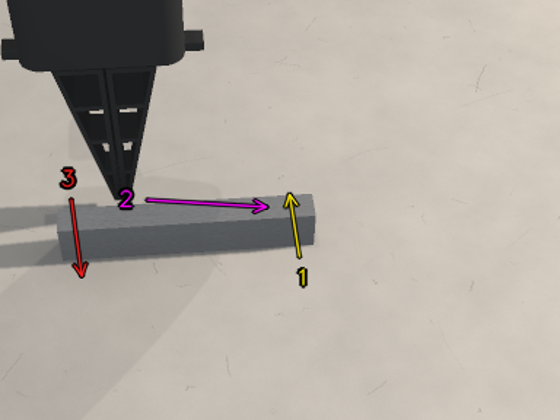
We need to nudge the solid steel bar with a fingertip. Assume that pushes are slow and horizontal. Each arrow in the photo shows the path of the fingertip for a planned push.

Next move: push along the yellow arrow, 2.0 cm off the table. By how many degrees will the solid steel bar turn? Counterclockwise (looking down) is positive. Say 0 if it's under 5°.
18
